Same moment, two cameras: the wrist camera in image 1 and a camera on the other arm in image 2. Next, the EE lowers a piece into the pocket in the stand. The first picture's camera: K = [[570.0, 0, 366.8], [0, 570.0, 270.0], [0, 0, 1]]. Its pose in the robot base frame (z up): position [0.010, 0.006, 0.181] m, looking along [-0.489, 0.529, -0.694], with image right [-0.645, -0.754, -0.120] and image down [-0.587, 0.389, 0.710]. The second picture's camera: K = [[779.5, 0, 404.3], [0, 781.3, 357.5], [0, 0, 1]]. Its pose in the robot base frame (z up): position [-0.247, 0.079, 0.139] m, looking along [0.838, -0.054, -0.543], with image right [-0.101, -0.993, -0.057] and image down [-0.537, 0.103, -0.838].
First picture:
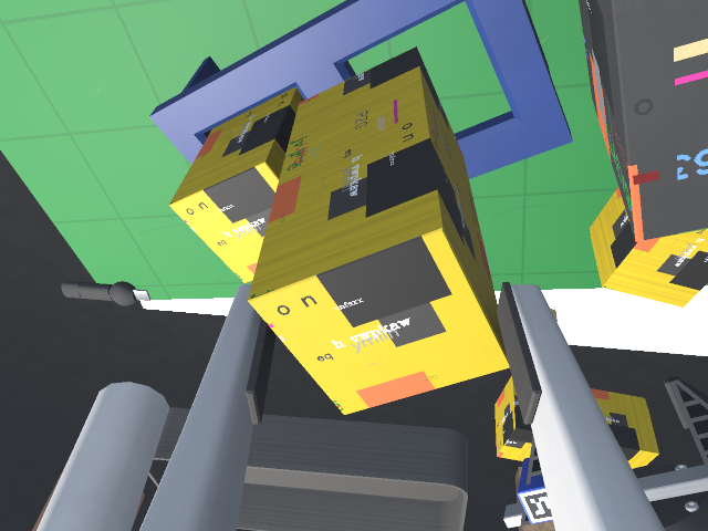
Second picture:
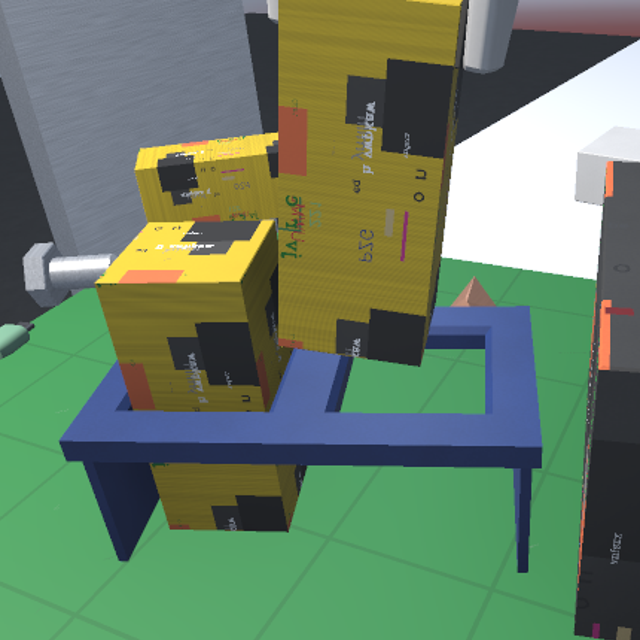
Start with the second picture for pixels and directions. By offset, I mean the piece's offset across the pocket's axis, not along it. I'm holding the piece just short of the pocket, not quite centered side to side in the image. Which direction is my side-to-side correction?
Rightward.
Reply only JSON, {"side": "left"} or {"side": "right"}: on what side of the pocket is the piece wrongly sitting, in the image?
{"side": "left"}
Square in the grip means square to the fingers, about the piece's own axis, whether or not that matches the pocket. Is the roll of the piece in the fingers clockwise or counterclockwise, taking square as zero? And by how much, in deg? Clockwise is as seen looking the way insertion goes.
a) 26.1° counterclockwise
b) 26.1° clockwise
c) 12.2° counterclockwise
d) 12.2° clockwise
a
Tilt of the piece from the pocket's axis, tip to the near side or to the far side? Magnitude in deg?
near side, 0.9°
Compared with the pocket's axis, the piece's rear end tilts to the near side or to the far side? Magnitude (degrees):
far side, 0.9°
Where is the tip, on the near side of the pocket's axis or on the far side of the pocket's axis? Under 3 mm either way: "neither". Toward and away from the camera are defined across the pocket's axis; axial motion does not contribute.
far side
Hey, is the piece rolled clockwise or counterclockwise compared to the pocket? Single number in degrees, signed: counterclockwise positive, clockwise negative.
-3.2
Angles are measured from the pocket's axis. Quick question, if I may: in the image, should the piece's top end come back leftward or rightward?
It should come back 8.2° leftward.
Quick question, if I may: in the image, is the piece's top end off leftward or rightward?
It is off 8.2° rightward.
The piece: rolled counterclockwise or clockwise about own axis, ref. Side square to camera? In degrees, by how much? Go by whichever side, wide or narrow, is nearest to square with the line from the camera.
clockwise, 9.1°
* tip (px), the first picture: [383, 130]
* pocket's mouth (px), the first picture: [429, 93]
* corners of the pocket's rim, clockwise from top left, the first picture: [341, 65], [464, 3], [514, 120], [401, 165]
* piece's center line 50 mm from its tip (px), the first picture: [384, 223]
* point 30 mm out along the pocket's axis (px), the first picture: [425, 146]
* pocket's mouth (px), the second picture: [414, 366]
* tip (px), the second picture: [362, 322]
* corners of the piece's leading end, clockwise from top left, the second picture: [313, 284], [436, 302], [420, 367], [278, 346]
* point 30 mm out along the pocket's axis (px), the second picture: [408, 273]
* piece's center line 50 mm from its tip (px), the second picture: [373, 148]
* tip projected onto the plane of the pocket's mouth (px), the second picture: [366, 363]
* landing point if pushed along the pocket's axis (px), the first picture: [388, 107]
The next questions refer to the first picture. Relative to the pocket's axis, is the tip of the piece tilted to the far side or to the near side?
far side
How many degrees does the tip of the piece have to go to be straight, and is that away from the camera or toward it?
6.2°, toward the camera
